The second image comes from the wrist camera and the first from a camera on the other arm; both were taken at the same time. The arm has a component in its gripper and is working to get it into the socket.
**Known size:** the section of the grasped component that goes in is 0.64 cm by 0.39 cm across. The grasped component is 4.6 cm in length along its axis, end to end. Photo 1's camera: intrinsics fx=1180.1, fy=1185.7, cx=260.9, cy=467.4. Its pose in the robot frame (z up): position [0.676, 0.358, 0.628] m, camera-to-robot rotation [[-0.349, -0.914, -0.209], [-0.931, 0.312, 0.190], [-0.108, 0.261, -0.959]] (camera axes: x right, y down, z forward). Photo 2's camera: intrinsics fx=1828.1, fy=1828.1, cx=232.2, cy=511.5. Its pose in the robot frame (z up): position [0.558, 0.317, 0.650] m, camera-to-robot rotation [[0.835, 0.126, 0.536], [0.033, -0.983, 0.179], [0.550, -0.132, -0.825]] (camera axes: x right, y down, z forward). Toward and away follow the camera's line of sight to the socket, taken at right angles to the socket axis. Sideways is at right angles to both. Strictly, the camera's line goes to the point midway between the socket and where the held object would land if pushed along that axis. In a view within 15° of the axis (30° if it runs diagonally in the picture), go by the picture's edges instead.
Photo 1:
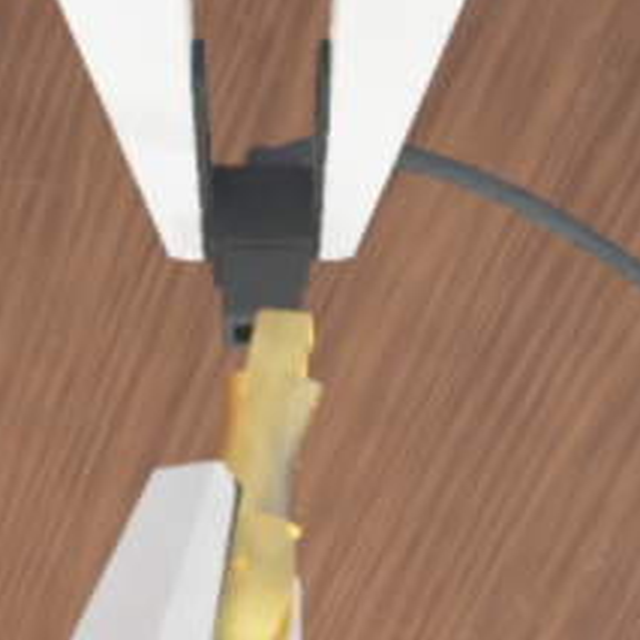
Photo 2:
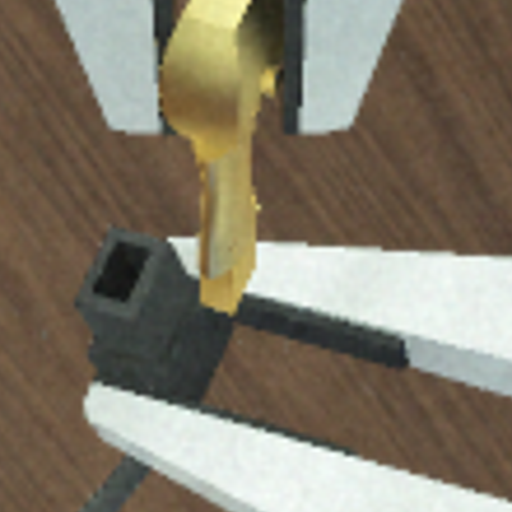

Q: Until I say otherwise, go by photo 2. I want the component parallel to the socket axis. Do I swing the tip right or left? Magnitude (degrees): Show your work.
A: Tip at (228, 288)
30 mm back along its center line: (226, 112)
If it were straight, that would be at (153, 136)
The difference has a component of 75.6 px right
At about 10.66 px/mm, that's 75.6 / 10.66 = 7.1 mm
Its rear end leans asin(7.1 / 30) = 14° that way, so its tip points left
So: Right, 14°
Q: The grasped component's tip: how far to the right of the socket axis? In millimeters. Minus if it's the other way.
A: +9.6
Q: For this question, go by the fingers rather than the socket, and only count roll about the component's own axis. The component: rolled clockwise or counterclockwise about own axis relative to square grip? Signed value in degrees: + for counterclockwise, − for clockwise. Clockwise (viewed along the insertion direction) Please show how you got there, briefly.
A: Across its tip, its midline runs from (213, 284) to (242, 293)
Square in the fingers, that would run from (212, 289) to (243, 288)
So it's rolled about 22° clockwise
So: -22
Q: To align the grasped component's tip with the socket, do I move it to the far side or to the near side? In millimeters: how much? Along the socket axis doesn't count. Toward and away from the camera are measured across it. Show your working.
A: Photo 2: tip at (228, 288), socket at (121, 271)
Photo 1: tip at (286, 321), socket at (261, 334)
Let g be the gap along the axis, d the offset away from photo 2's camera, and s the offset to the right in photo 2
s ≈ 9.6 mm
In photo 2 it looks -7.5 mm out along the axis: 0.56 g + 0.83 d - 0.03 s = -7.5
In photo 1 it looks -1.5 mm out along the axis: 0.84 g + 0.41 d - 0.36 s = -1.5
Solving: g = 9.8 mm, d = -15.3 mm
So: Far side, 15.3 mm
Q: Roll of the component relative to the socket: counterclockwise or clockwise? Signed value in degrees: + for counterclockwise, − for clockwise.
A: +2
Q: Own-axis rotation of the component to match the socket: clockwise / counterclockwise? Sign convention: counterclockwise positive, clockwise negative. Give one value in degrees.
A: -2
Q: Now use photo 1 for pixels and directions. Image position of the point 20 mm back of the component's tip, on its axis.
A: (260, 453)
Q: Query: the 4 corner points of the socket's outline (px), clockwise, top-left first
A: (234, 324), (288, 324), (287, 344), (234, 343)
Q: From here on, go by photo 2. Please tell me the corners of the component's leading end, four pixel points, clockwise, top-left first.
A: (223, 263), (252, 273), (232, 314), (203, 304)
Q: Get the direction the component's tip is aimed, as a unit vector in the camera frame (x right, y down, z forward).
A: [0.00, 0.44, 0.90]
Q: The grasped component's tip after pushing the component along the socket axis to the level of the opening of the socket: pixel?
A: (248, 330)
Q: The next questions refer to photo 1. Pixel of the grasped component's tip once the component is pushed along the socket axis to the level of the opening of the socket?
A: (285, 253)
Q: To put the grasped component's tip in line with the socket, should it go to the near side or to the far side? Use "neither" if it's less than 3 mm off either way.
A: Far side
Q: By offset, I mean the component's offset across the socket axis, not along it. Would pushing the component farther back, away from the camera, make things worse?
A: No
